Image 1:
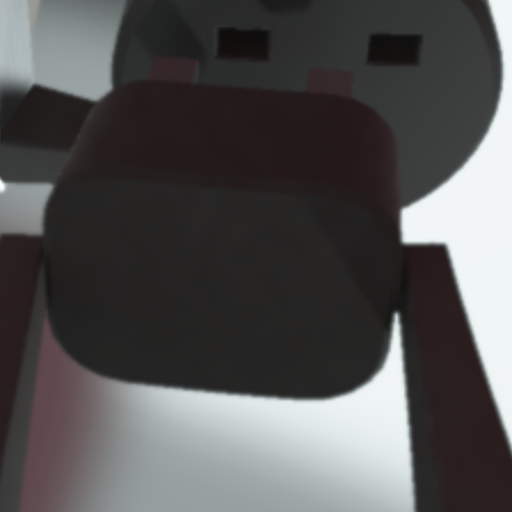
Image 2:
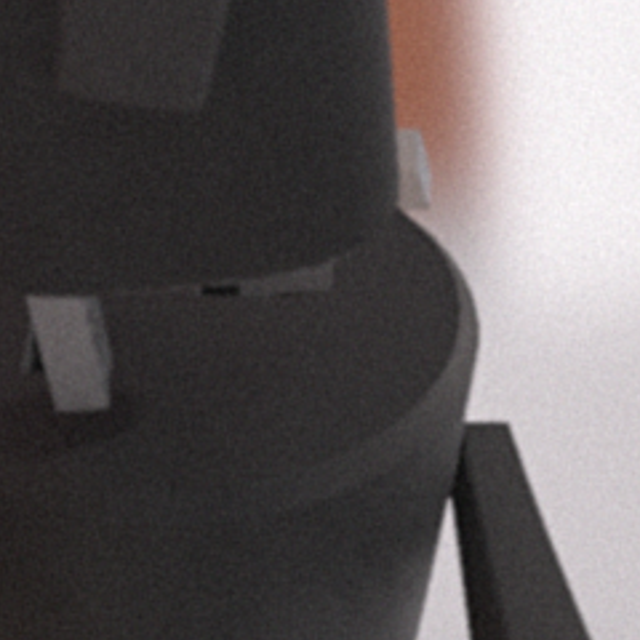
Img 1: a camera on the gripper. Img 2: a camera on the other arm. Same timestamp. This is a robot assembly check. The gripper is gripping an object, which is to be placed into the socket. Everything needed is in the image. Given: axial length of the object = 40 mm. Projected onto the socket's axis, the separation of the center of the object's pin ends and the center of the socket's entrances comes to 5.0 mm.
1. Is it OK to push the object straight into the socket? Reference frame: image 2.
No. Swing the object's back end 9.0° to the right and 3.5° further from the camera, pivoting on its leading end. Move the object 2.9 mm to the left and 9.2 mm further from the camera. Then push it straight in.
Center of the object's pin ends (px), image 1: (250, 131)
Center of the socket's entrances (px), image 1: (314, 99)
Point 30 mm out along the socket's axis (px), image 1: (315, 238)
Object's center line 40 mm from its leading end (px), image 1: (217, 297)
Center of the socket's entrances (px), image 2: (169, 276)
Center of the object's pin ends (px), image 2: (200, 292)
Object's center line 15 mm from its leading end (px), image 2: (177, 152)
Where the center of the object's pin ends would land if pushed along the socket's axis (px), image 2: (199, 336)
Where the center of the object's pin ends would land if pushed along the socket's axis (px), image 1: (251, 111)
